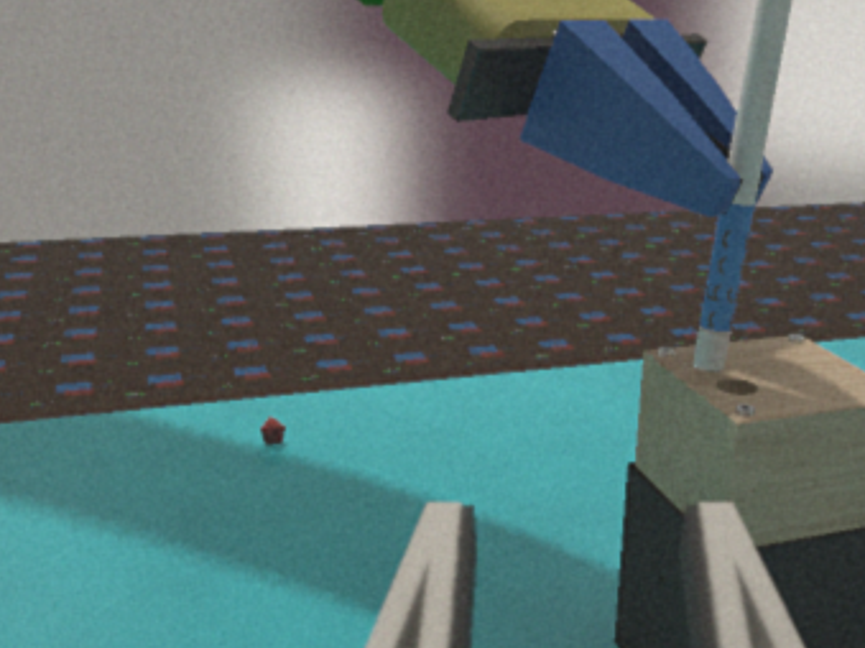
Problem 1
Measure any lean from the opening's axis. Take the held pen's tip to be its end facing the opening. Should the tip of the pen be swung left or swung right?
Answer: It should be swung right.
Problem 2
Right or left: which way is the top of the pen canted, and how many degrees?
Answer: Right, 4 degrees
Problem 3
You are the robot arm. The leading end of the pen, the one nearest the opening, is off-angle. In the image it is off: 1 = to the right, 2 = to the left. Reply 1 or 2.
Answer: 2
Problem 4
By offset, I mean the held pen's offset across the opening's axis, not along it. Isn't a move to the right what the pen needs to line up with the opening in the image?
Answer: Yes
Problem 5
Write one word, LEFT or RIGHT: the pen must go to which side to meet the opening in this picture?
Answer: RIGHT
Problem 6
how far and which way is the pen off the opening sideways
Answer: 9.3 mm left
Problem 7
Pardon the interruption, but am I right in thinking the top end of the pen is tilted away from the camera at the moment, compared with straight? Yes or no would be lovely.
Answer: Yes
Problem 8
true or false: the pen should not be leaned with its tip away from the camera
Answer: false
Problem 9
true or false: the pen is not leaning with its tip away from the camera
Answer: true
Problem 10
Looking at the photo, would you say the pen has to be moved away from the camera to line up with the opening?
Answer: No
